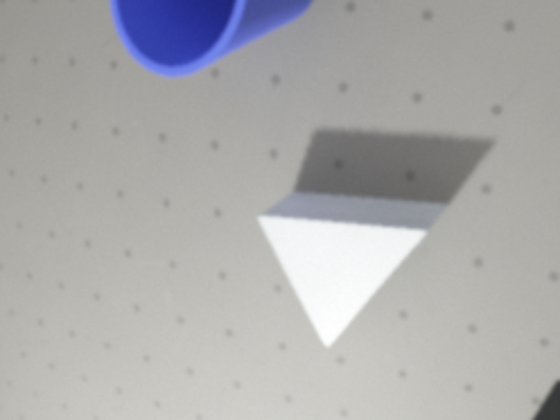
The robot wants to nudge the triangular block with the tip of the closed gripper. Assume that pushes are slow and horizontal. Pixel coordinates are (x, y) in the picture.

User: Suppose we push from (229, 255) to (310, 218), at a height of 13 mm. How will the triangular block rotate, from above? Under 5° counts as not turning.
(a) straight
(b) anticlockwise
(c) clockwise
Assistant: c

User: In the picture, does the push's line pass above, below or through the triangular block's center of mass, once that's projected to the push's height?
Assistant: Above it

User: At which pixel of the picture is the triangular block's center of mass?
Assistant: (348, 251)
